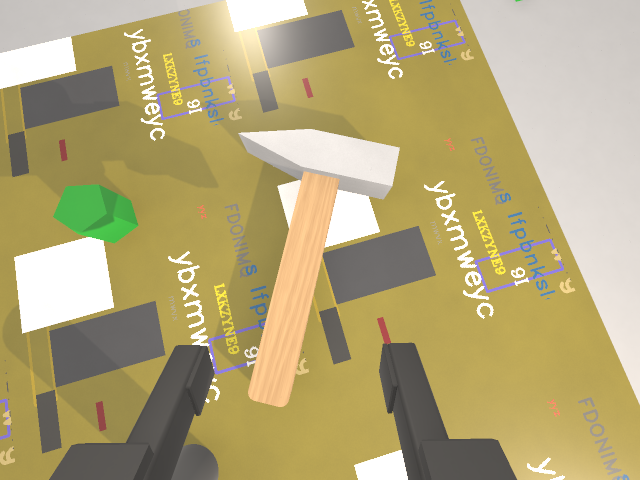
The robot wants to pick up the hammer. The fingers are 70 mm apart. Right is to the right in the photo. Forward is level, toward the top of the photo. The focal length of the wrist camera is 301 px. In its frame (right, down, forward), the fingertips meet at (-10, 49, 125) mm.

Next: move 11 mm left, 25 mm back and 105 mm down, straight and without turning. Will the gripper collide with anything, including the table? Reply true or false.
true
